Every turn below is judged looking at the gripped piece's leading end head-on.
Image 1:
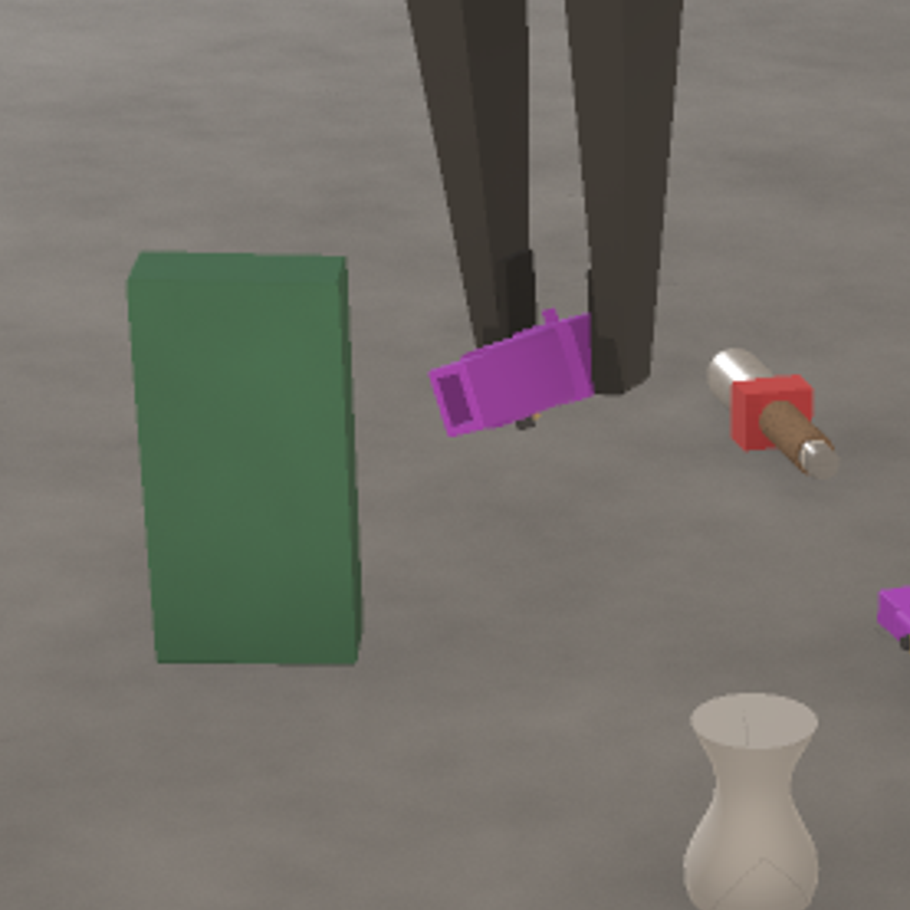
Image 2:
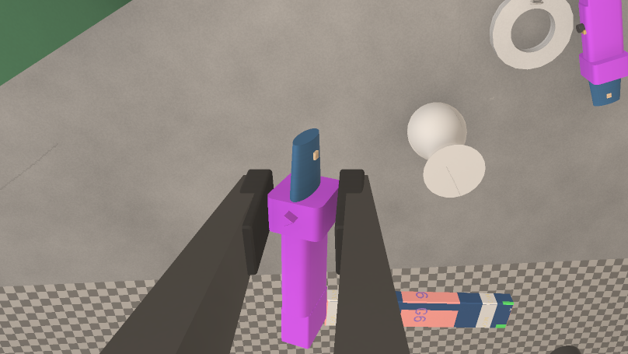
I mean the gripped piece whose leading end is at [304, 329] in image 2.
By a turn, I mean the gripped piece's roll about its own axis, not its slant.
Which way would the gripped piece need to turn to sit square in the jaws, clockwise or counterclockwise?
Clockwise

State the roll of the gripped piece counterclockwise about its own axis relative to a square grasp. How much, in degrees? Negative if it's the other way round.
18

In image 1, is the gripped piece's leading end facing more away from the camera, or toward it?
Toward

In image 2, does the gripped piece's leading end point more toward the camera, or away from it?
Away
